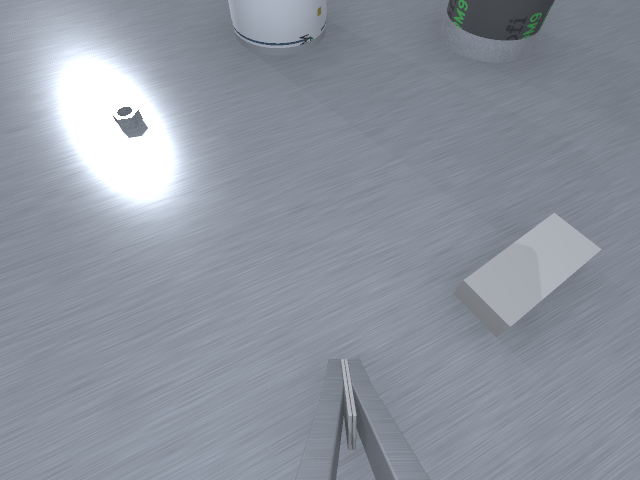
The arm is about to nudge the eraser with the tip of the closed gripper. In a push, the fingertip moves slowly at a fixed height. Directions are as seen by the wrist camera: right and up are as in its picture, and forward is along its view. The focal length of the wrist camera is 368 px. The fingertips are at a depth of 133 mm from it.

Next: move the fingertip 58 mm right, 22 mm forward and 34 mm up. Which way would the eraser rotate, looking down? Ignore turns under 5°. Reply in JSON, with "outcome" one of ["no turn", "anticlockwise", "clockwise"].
{"outcome": "clockwise"}
